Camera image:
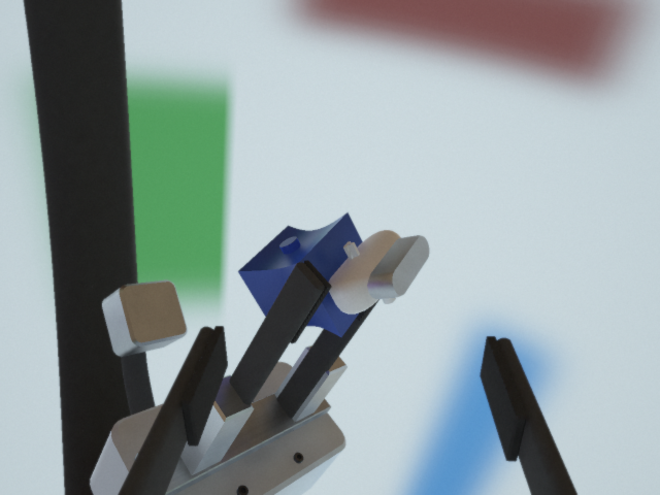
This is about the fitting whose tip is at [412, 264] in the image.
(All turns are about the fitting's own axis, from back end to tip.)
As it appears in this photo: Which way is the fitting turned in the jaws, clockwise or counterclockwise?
counterclockwise
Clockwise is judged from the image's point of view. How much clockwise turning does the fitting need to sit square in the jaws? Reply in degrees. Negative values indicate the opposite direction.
+28
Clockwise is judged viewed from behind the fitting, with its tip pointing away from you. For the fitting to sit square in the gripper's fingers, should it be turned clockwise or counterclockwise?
counterclockwise
